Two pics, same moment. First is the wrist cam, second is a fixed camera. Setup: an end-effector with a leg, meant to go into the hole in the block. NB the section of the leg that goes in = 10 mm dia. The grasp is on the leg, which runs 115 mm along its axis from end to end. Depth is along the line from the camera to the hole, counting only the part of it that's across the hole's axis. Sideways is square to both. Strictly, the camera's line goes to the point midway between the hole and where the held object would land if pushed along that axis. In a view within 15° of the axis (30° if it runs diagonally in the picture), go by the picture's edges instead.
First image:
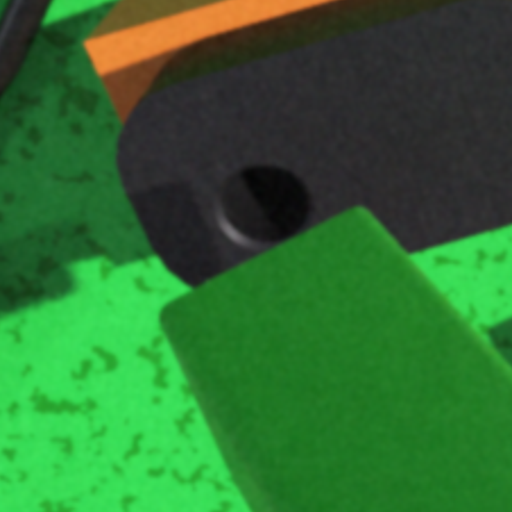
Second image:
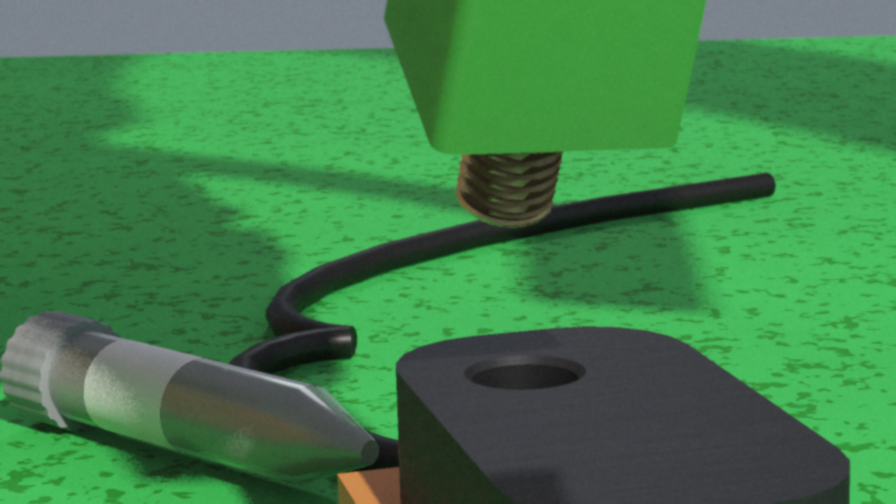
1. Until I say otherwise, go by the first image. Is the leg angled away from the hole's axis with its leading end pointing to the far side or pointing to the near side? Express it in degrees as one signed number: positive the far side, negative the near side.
20
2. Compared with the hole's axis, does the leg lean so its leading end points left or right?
Left
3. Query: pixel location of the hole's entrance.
(264, 207)
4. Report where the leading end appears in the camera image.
(270, 301)
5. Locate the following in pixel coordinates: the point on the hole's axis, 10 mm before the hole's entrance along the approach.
(247, 248)
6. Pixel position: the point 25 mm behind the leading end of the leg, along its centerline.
(330, 384)
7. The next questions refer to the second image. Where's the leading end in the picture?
(503, 198)
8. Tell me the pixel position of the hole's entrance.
(524, 372)
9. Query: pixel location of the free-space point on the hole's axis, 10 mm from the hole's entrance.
(522, 277)
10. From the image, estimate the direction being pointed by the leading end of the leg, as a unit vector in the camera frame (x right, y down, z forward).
[-0.13, 0.77, 0.62]
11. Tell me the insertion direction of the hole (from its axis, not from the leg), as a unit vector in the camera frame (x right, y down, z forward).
[0.03, 0.97, 0.22]
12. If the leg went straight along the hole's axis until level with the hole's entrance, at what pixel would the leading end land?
(508, 384)
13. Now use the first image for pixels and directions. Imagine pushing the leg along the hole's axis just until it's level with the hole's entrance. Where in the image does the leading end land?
(301, 218)
